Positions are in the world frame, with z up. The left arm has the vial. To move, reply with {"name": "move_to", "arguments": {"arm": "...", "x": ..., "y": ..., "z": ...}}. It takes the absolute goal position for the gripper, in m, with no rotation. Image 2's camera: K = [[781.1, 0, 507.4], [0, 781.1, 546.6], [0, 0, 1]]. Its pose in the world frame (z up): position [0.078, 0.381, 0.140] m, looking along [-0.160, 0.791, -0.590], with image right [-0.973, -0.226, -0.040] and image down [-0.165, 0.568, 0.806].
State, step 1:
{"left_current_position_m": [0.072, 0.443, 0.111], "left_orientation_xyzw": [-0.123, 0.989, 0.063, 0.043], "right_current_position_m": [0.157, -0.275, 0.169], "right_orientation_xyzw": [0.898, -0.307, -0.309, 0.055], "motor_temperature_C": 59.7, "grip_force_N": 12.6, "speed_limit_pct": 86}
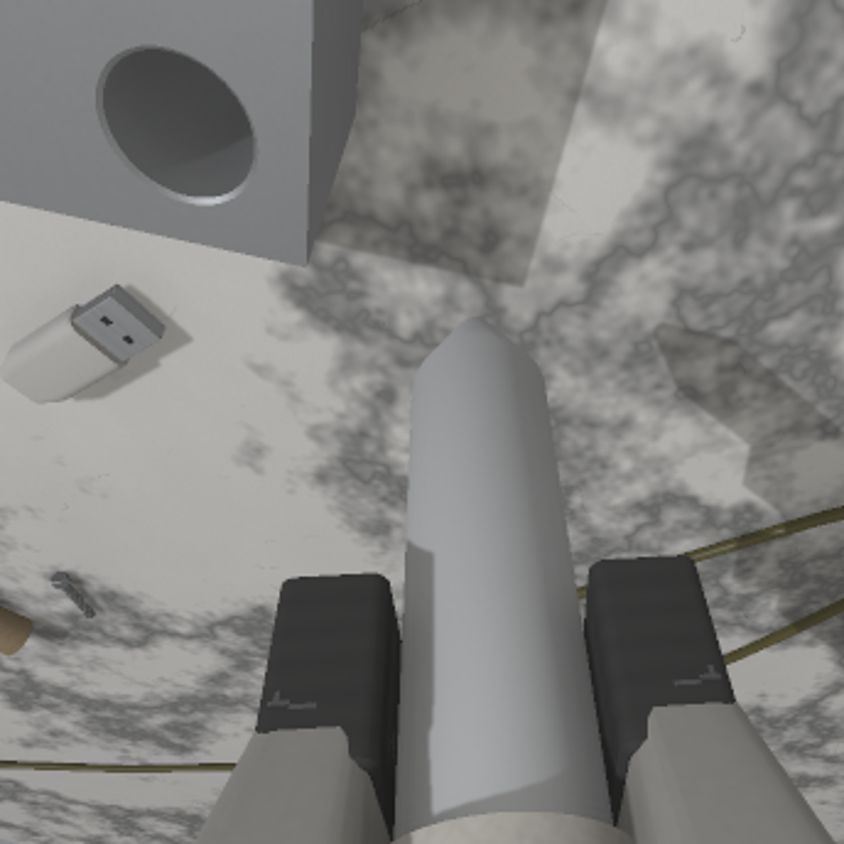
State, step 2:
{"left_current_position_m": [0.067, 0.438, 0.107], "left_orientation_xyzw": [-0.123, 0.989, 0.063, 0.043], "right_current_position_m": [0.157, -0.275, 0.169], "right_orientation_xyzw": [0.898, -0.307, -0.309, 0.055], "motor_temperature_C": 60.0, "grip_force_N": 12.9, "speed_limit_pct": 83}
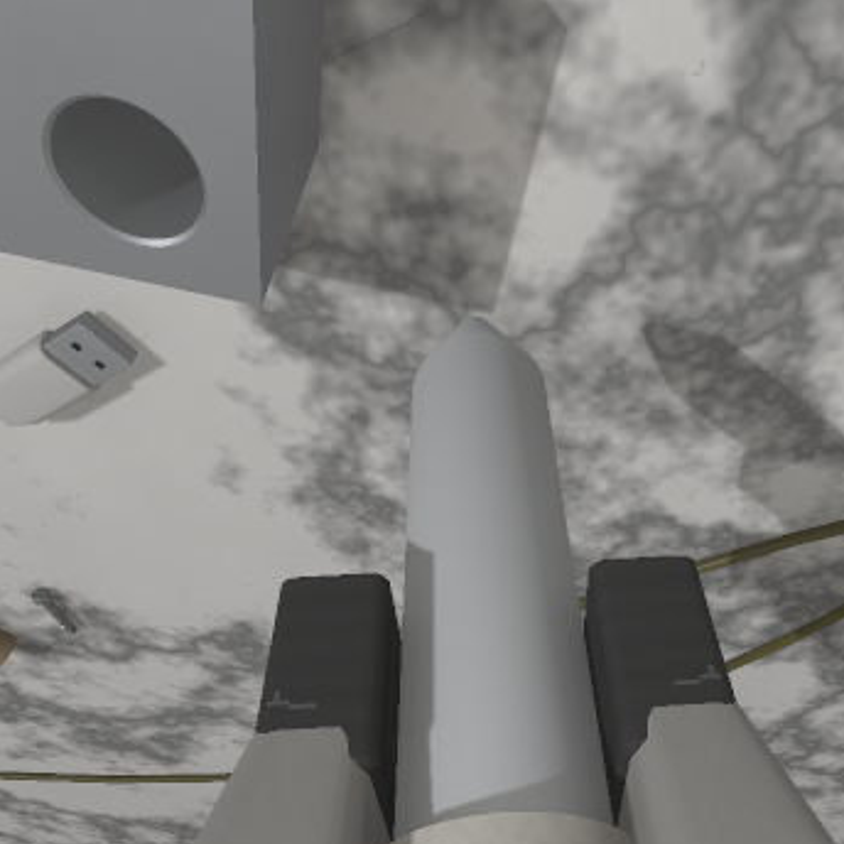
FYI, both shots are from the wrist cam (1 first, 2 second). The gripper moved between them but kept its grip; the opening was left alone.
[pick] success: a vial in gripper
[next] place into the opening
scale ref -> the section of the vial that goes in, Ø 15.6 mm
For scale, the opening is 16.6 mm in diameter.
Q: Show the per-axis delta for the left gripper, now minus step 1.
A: [-0.005, -0.005, -0.004]

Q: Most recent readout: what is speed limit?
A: 83%
